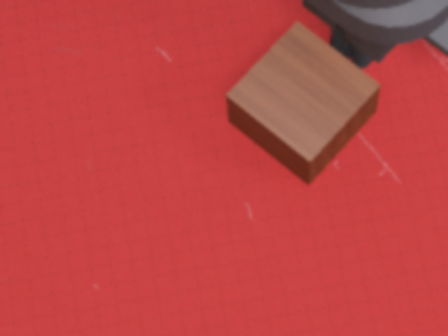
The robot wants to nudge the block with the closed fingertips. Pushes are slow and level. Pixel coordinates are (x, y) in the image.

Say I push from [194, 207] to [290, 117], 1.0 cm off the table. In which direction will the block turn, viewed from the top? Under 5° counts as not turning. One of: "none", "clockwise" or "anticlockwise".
none
